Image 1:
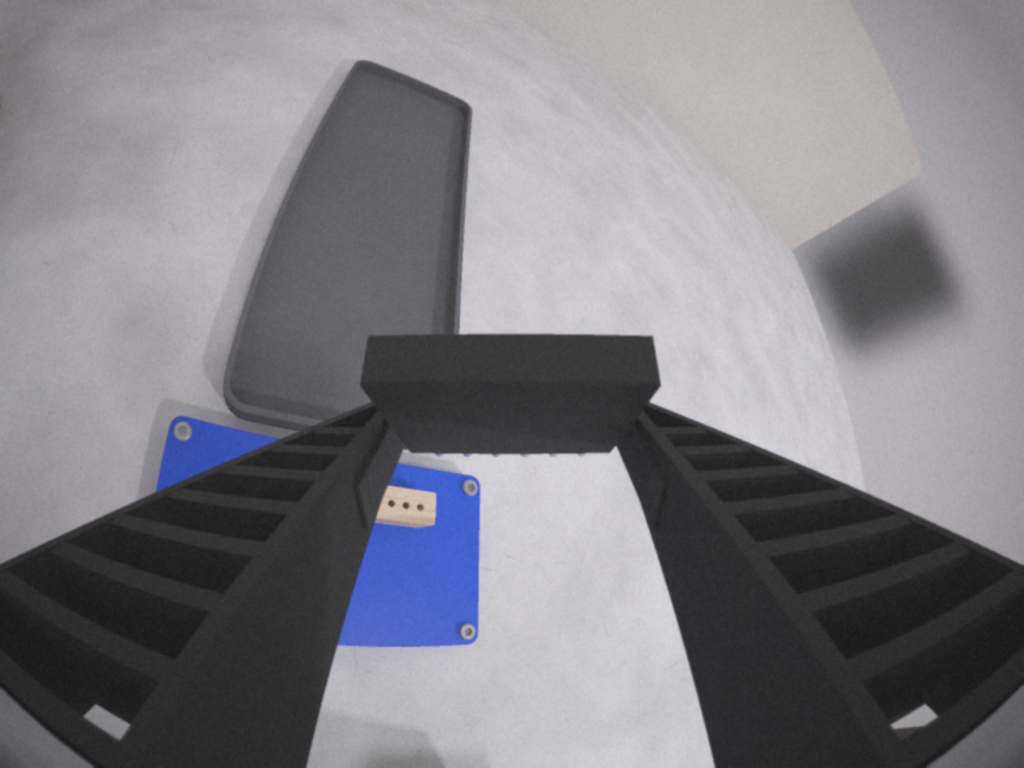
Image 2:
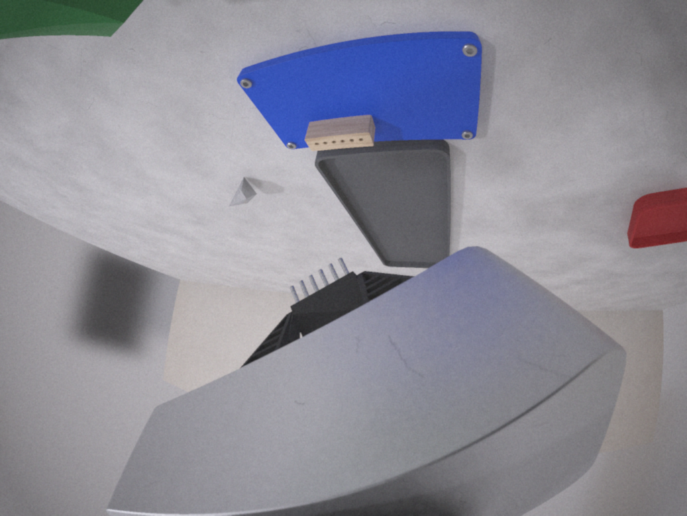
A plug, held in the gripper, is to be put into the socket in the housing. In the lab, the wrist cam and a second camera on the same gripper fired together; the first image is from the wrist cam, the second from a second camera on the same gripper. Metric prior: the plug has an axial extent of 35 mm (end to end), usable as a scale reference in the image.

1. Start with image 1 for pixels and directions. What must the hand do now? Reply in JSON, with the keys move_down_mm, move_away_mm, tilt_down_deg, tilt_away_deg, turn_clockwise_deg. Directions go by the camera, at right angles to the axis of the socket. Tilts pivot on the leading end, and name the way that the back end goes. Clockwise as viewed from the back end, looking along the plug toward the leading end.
{"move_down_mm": -0.1, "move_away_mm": 0.0, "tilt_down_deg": 15, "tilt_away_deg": 31, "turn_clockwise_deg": 0}

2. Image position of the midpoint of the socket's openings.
(384, 502)

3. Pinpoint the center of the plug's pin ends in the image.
(510, 451)

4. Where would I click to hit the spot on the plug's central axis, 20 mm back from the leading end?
(510, 411)

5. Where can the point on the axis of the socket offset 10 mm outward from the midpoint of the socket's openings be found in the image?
(394, 498)

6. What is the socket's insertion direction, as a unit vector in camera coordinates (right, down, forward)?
[-0.55, 0.34, 0.76]

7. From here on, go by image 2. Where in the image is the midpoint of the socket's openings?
(338, 142)

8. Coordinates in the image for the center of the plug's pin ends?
(315, 273)

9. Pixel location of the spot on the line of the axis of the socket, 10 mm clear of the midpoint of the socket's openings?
(335, 156)

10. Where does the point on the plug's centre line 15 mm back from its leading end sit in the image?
(328, 302)

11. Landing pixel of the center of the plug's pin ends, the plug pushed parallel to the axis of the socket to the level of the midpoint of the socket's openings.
(338, 141)

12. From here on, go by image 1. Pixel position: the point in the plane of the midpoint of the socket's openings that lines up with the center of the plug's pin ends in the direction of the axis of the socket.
(384, 502)

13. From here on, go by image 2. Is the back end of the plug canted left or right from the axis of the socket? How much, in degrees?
30° right

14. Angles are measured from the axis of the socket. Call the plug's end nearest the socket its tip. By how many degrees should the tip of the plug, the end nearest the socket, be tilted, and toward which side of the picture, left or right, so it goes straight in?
30° to the right

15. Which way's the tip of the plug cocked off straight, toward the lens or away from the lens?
Away

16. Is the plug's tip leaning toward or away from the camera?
It's leaning away from the camera.
